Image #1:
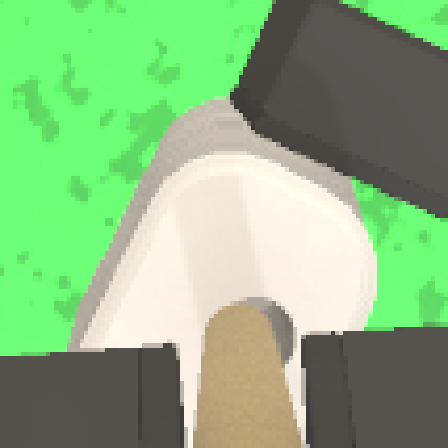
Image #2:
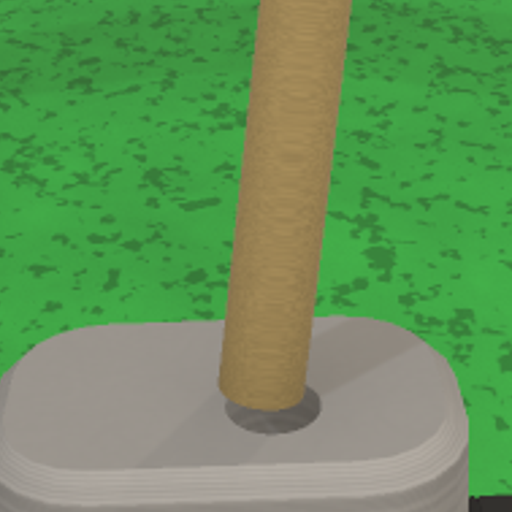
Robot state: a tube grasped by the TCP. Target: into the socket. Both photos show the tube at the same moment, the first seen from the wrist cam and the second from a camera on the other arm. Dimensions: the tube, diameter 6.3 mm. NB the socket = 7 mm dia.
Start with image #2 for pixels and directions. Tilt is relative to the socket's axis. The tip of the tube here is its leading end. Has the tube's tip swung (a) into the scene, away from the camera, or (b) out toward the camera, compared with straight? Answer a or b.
b
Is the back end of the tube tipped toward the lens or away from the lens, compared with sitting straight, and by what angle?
Away from the lens, 4°
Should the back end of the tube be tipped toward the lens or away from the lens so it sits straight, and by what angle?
Toward the lens, 4°
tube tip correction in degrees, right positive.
8
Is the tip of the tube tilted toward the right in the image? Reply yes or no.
no
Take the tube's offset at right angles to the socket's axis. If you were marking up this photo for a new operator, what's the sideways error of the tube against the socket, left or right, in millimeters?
Left, 0.8 mm
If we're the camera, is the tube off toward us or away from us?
away from us
